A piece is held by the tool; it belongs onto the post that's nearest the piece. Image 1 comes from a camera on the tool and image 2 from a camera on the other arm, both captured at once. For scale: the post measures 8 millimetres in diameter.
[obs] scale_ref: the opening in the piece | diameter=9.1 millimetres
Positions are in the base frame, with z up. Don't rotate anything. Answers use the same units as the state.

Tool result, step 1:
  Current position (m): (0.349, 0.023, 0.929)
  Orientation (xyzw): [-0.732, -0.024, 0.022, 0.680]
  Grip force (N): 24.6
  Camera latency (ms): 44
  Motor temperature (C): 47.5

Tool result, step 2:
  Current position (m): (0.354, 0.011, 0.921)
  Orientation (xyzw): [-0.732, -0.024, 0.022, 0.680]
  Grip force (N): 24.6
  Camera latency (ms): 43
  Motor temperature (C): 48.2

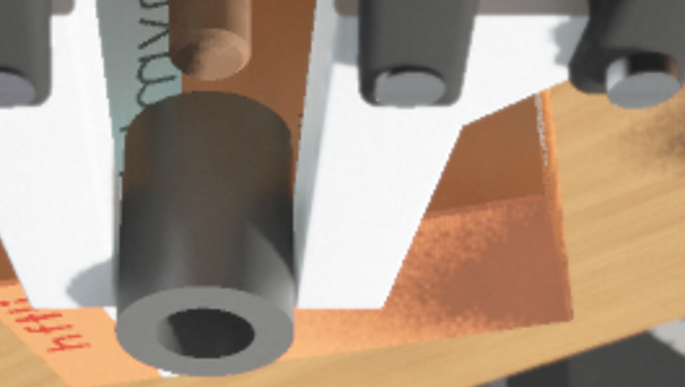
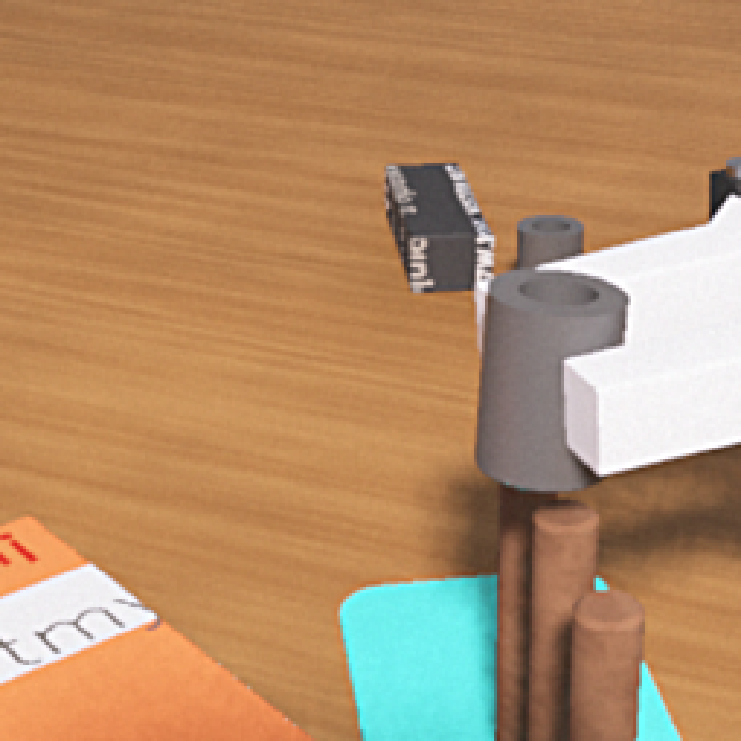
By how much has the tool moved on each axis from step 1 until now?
(0.005, -0.012, -0.008)
